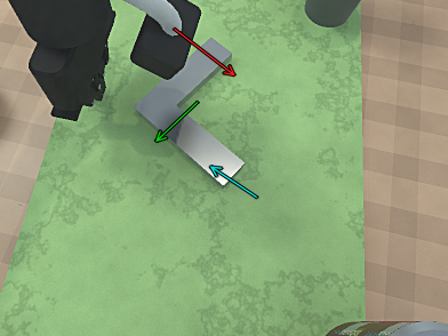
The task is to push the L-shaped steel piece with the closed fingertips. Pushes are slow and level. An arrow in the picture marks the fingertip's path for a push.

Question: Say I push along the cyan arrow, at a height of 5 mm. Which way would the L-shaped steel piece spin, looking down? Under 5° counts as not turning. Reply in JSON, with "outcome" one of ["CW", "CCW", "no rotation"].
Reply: {"outcome": "CW"}
